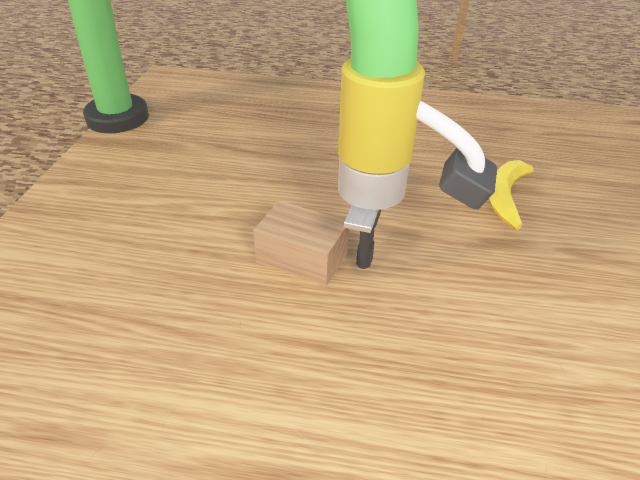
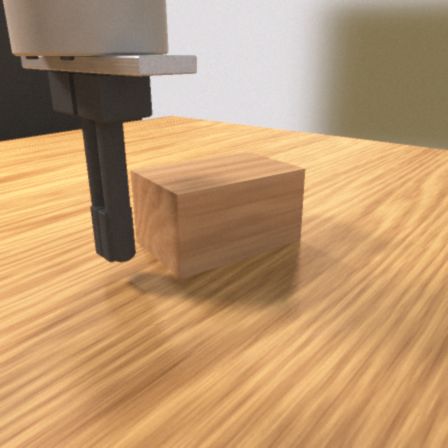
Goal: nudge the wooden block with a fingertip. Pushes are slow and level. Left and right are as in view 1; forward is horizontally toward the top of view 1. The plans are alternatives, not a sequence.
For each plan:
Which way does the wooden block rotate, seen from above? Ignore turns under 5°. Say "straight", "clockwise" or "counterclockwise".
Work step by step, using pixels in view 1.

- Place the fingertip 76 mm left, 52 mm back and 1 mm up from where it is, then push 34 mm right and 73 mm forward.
Center of mass: [302, 242]
Path: [287, 298] to [323, 246]
Looking along the push, its line passes 20 mm right of the center of mass.
Pushing on the right turns it counterclockwise.
Answer: counterclockwise

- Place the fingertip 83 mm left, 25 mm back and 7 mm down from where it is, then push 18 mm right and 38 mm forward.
Center of mass: [302, 242]
Path: [281, 282] to [300, 256]
Looking along the push, its line passes 1 mm right of the center of mass.
That leaves almost no lever to turn it.
Answer: straight

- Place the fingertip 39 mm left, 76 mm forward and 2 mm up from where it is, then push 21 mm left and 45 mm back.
Center of mass: [302, 242]
Path: [325, 213] to [306, 239]
Looking along the push, its line passes 1 mm right of the center of mass.
That leaves almost no lever to turn it.
Answer: straight

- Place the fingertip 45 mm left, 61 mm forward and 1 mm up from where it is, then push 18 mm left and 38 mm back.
Center of mass: [302, 242]
Path: [320, 222] to [303, 245]
The line of the push goes through the center of mass.
That leaves almost no lever to turn it.
Answer: straight

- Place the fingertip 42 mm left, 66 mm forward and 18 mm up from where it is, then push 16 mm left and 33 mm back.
Center of mass: [302, 242]
Path: [323, 208] to [308, 227]
Looking along the push, its line passes 1 mm left of the center of mass.
That leaves almost no lever to turn it.
Answer: straight
